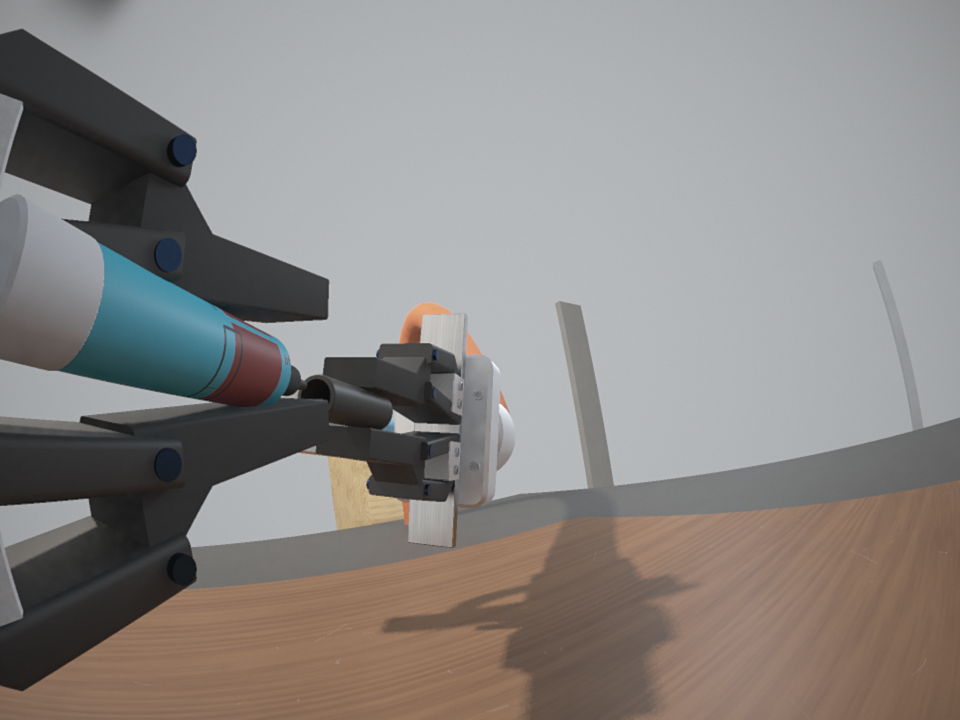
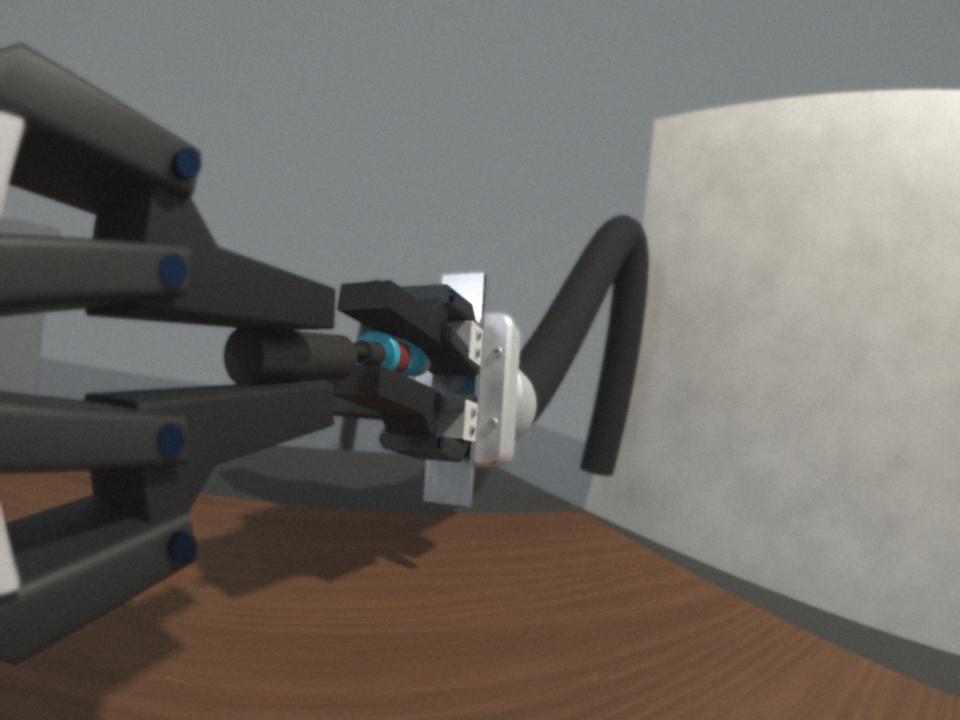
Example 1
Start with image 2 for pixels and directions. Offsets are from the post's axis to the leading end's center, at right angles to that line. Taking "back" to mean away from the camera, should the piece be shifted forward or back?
forward

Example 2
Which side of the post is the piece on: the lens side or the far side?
the far side

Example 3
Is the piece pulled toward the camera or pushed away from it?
pushed

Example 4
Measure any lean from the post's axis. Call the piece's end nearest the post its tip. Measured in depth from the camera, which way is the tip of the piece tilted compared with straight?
Toward the camera

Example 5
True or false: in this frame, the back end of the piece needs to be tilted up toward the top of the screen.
True

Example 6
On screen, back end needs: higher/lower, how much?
Higher, 3°

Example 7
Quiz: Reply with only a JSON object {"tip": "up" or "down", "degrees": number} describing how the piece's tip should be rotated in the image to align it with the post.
{"tip": "down", "degrees": 3}

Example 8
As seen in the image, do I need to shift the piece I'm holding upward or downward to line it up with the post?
upward
